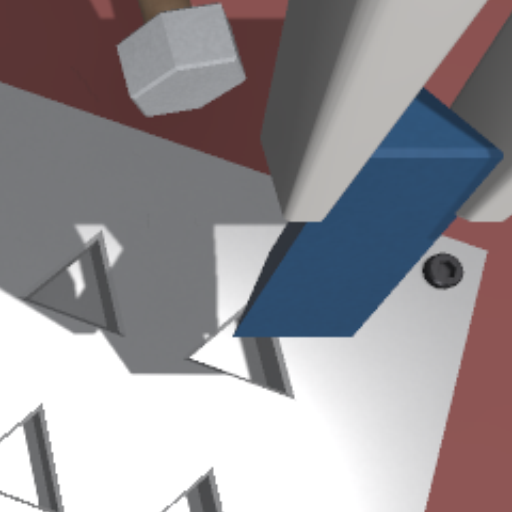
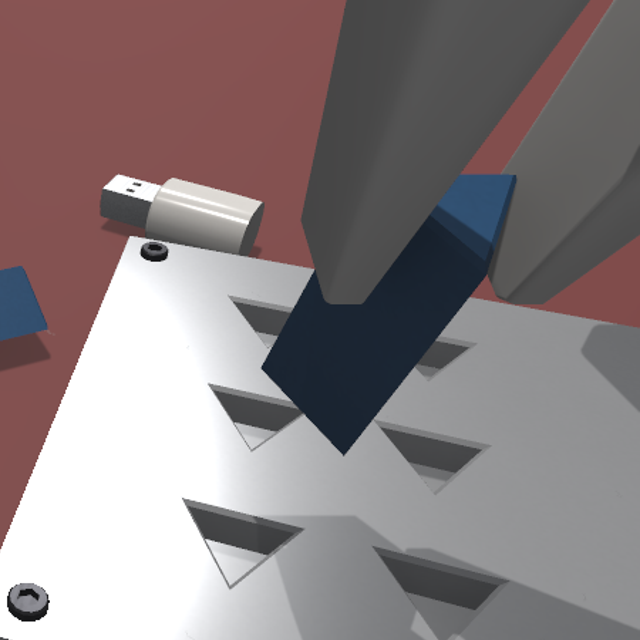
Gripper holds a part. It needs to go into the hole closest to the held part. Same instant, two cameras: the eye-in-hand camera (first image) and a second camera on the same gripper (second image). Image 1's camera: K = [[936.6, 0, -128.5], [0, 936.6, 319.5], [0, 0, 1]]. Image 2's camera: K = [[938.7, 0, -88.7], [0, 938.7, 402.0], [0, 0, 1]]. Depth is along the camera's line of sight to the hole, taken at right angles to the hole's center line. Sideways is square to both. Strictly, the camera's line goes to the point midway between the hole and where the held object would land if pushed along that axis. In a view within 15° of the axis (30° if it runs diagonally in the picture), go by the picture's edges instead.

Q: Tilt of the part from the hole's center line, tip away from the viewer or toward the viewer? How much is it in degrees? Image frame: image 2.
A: Away, 16°
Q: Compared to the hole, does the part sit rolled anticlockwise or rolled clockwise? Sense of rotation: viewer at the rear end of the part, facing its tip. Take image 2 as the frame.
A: Anticlockwise
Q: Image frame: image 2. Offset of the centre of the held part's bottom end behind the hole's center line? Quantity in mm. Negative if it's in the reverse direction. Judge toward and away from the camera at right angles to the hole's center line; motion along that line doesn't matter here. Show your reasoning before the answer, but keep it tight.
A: Image 2: tip at (325, 399), hole at (238, 537)
Image 1: tip at (282, 309), hole at (247, 348)
Let g be the gap along the axis, d the offset away from image 2's camera, and s the offset to the right in image 2
s ≈ 4.1 mm
In image 2 it looks 18.0 mm out along the axis: 0.71 g + 0.7 d - 0.02 s = 18.0
In image 1 it looks 5.4 mm out along the axis: 0.42 g - 0.75 d - 0.51 s = 5.4
Solving: g = 22.8 mm, d = 2.8 mm
Answer: 2.8
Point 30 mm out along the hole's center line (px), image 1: (357, 290)
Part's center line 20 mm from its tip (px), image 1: (360, 199)
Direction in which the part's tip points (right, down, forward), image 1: [0.00, 0.52, 0.86]
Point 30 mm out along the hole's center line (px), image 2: (299, 348)
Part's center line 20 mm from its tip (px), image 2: (402, 285)
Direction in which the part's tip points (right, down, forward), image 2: [0.00, 0.54, 0.84]
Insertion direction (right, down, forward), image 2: [0.00, 0.77, 0.64]
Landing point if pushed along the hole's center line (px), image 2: (275, 535)
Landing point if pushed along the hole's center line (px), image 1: (212, 350)
